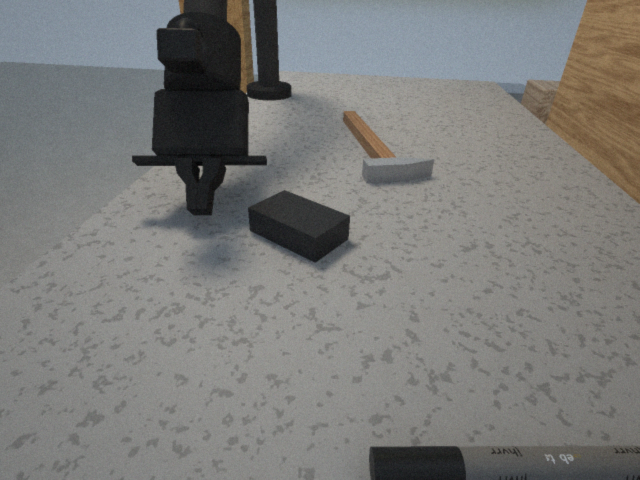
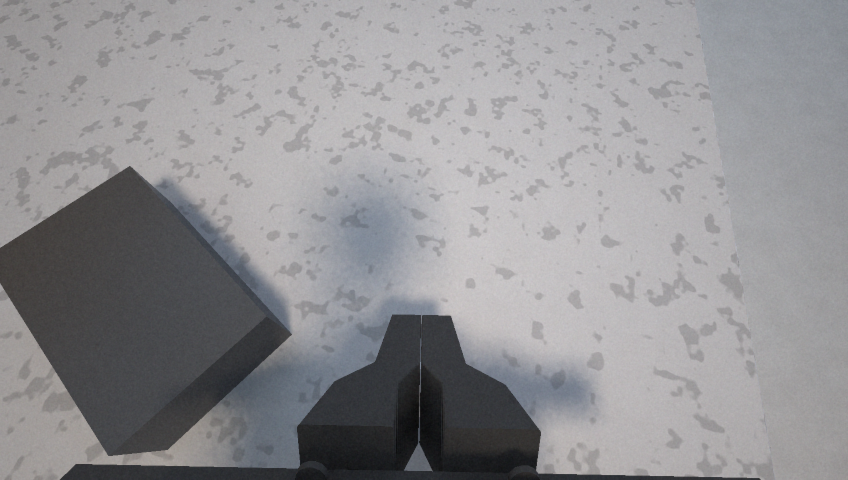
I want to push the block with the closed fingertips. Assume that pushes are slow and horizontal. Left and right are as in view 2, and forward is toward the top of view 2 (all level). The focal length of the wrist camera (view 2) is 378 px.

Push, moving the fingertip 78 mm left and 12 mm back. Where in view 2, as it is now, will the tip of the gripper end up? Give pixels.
[144, 395]

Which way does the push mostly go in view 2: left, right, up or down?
left

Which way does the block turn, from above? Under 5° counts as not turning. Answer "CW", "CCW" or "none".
CW

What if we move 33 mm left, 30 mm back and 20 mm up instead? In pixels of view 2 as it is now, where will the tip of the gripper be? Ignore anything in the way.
[266, 475]

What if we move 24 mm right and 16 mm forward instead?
[496, 297]

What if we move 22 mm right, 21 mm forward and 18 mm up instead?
[498, 262]
